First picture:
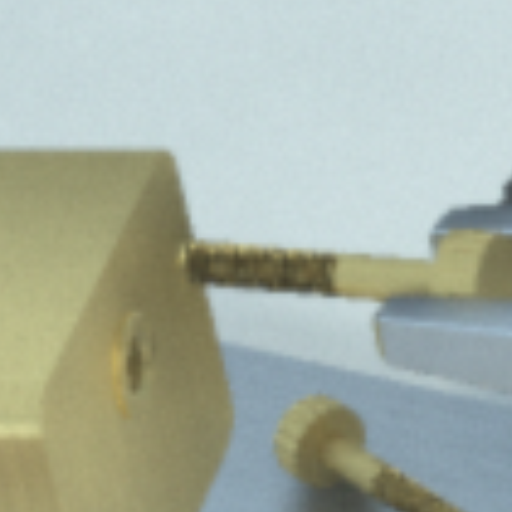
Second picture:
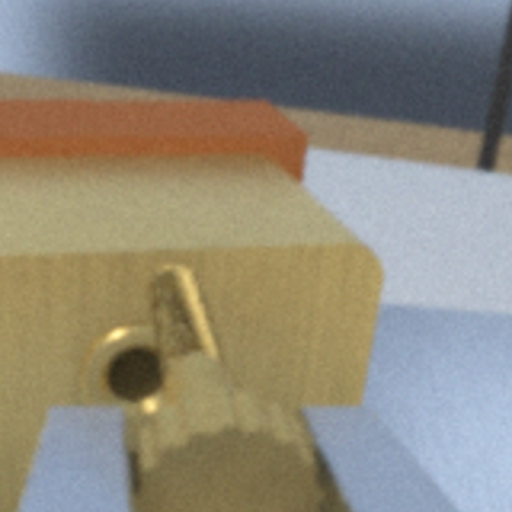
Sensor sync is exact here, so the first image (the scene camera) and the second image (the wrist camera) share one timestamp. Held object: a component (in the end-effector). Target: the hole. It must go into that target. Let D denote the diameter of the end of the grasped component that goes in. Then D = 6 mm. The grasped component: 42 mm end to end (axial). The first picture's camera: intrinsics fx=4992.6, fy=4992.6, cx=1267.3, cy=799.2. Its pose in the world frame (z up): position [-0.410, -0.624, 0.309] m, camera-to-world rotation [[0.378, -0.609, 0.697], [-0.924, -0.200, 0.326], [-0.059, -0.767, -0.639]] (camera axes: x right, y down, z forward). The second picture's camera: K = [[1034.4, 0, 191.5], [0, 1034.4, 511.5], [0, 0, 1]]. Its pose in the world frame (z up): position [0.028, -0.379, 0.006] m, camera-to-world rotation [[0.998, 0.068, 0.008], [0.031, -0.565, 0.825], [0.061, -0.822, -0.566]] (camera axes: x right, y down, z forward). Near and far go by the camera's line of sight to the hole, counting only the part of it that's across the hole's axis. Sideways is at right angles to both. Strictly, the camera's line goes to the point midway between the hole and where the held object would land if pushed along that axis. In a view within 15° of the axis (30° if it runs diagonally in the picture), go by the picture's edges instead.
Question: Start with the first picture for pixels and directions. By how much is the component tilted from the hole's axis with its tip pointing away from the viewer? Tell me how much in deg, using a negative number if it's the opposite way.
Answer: 7
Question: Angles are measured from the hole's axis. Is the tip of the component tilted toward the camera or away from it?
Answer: away
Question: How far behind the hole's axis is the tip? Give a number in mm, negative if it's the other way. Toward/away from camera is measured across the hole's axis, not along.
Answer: -8
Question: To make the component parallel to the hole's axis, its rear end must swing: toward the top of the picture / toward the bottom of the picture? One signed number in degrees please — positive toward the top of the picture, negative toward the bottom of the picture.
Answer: 4
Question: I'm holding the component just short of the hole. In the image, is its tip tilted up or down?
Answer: Up
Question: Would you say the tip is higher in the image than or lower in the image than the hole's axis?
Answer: higher
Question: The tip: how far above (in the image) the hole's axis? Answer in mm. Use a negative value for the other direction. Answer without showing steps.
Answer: 14
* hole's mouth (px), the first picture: (140,366)
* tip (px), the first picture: (188,261)
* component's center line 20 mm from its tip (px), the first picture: (332,274)
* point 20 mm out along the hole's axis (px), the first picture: (289,368)
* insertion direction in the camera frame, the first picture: [-0.99, -0.02, 0.12]
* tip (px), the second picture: (174,289)
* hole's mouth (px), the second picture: (138,380)
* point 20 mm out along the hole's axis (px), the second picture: (178,466)
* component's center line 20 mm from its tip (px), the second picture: (194,373)
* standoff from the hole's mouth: 9 mm
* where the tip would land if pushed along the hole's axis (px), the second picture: (155,257)
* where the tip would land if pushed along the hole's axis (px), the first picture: (118,261)
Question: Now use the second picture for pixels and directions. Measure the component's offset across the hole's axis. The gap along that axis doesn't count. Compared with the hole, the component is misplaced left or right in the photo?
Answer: Right
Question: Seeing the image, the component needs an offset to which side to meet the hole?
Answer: The left
